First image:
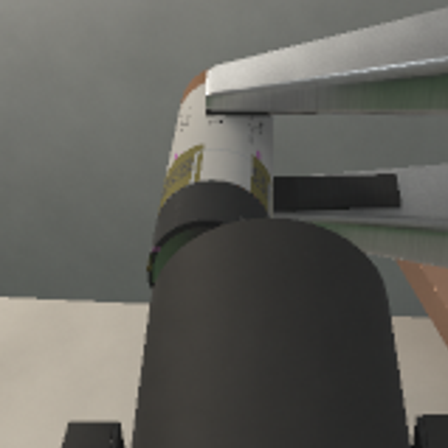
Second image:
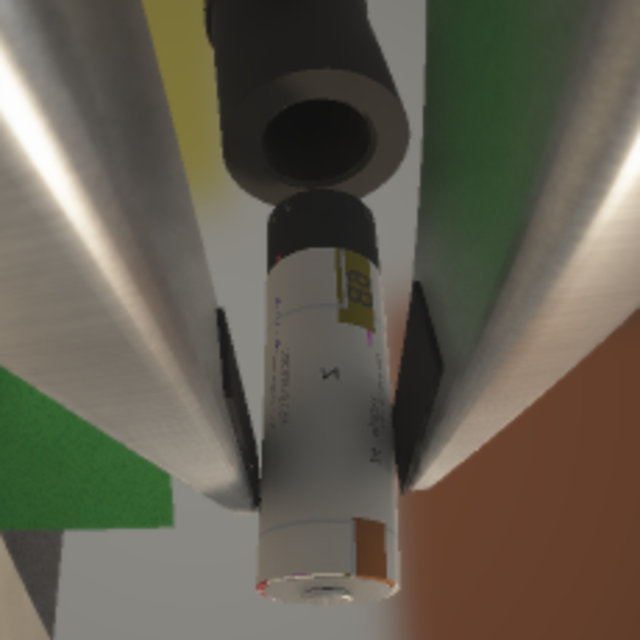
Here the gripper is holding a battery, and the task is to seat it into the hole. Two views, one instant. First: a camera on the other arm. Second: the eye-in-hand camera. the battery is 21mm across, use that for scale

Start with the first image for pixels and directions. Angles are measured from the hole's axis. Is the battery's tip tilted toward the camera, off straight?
Yes.
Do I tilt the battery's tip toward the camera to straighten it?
No.
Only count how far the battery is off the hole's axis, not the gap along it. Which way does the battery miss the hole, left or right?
left
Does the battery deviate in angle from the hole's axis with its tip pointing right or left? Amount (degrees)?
left, 1°
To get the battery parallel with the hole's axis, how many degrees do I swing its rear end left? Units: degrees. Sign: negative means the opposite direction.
1
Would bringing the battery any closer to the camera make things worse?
No
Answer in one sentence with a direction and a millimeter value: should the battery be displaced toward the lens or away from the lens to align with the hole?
It should be displaced 2 mm toward the lens.
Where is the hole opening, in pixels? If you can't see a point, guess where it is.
(268, 317)
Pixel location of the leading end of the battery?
(209, 276)
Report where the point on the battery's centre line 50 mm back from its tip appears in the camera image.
(223, 148)
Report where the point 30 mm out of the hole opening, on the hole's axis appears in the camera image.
(267, 208)
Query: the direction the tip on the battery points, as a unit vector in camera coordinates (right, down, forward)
[-0.04, 0.63, -0.77]
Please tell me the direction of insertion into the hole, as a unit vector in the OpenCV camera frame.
[-0.02, 0.71, -0.70]
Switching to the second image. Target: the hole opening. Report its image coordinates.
(317, 145)
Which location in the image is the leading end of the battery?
(321, 225)
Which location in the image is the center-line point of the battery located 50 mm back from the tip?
(328, 466)
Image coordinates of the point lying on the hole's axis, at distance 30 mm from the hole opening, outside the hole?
(341, 263)
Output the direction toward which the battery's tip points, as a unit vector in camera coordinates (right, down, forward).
[0.07, -0.87, 0.48]
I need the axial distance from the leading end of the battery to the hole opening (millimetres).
12 mm
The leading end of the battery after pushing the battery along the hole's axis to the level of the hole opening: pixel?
(312, 181)
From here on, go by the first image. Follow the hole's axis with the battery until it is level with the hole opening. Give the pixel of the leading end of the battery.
(206, 324)
